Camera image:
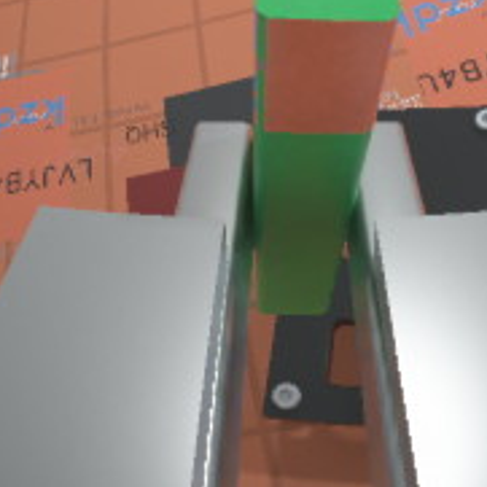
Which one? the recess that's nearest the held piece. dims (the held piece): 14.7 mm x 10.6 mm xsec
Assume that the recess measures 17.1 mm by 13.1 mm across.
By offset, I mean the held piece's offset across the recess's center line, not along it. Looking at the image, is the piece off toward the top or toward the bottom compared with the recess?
It's off toward the bottom of the image.
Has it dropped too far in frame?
Yes
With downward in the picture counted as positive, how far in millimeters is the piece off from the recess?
+3 mm
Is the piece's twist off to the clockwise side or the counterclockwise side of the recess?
counterclockwise
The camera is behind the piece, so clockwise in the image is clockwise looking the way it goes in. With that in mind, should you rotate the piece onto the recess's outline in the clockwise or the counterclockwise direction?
Rotate it in the clockwise direction.
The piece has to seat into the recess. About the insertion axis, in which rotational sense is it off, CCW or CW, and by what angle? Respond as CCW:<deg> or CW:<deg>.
CCW:8
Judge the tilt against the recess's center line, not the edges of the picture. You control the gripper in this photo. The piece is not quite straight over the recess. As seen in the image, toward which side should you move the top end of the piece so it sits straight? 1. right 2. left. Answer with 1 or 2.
2
